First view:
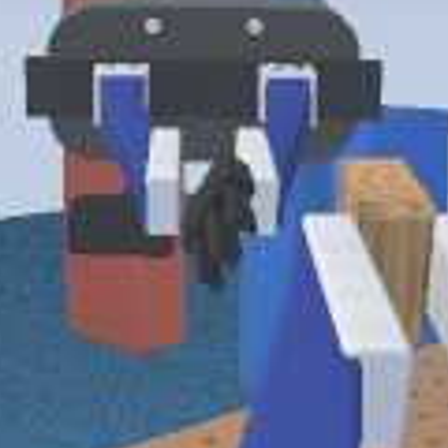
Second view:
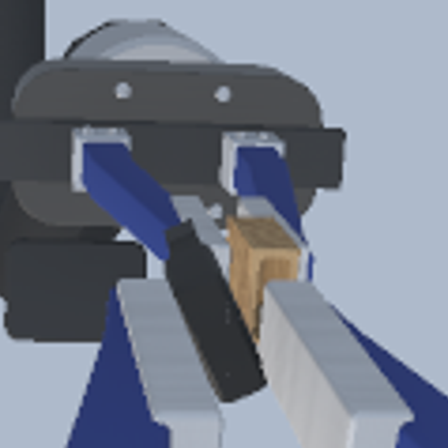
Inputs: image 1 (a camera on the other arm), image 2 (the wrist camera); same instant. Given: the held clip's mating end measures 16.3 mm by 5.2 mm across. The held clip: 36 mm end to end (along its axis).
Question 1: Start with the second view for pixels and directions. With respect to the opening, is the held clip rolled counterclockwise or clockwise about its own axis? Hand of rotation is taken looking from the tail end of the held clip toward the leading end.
Counterclockwise
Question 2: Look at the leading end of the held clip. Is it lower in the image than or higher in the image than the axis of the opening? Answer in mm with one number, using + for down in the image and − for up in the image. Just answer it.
-16.1
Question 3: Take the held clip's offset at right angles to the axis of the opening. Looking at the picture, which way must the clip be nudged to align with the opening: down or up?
Down
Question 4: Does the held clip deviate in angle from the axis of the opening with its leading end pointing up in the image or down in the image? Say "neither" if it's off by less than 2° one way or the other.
neither
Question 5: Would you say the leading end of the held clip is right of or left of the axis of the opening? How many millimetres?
Left, 21.3 mm
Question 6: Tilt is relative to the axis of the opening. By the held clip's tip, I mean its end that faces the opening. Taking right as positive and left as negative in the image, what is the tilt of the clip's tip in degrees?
3°
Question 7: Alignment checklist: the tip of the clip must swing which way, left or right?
left
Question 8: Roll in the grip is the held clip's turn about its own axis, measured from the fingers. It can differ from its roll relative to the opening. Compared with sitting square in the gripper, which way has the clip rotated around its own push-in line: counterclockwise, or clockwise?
It has rotated counterclockwise, by 28 degrees.
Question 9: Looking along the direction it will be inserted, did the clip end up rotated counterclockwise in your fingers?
Yes
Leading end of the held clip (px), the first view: (227, 256)
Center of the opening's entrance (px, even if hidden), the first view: (366, 221)
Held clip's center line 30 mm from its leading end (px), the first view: (216, 204)
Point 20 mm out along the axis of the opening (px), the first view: (348, 185)
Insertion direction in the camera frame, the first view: [-0.04, 0.33, -0.94]
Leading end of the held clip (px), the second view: (194, 260)
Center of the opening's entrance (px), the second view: (271, 299)
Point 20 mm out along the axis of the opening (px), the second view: (295, 336)
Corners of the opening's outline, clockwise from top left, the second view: (260, 257), (291, 258), (282, 339), (251, 339)
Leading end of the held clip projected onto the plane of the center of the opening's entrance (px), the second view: (173, 221)
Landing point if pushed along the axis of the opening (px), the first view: (232, 310)
